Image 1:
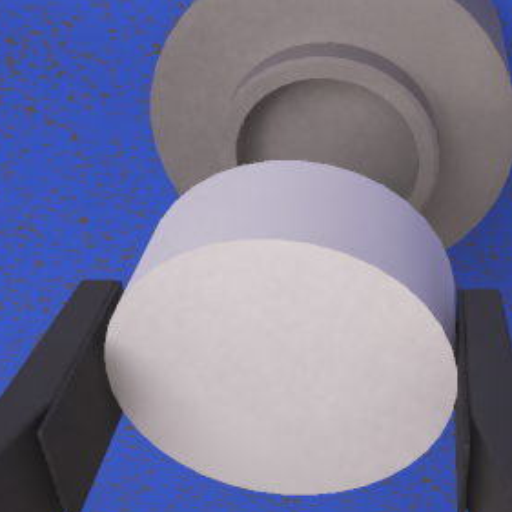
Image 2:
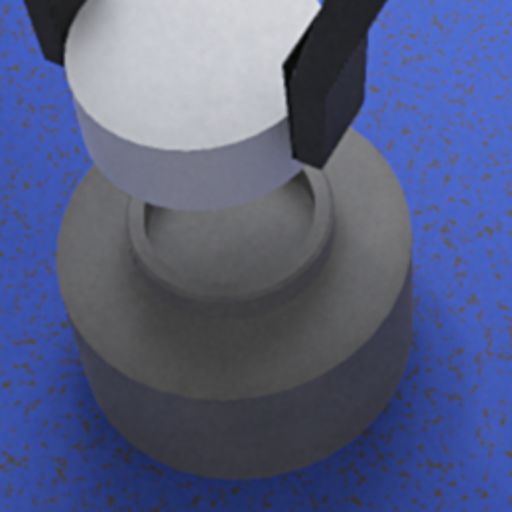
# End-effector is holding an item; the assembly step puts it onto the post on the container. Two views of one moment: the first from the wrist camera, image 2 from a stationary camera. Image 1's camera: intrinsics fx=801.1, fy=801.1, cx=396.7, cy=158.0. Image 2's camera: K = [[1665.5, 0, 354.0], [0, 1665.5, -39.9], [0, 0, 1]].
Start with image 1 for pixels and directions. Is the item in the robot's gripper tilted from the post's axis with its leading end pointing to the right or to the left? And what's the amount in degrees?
0 degrees

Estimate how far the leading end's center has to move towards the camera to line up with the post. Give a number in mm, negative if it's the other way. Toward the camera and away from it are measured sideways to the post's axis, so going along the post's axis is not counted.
+1.9

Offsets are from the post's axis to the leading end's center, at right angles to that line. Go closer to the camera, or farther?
Closer.
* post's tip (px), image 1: (327, 161)
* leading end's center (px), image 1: (300, 291)
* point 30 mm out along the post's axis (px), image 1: (310, 238)
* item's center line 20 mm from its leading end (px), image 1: (283, 369)
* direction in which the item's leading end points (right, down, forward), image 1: [0.04, -0.51, 0.86]
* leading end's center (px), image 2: (207, 106)
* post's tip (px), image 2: (229, 208)
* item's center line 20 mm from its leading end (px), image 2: (197, 50)
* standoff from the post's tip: 43.9 mm
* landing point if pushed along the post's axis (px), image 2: (224, 214)
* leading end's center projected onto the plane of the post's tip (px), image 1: (327, 168)

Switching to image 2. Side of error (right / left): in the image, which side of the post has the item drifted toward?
Left

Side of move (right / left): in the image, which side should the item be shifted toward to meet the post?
Right

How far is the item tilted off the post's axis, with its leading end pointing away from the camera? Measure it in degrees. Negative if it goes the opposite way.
0
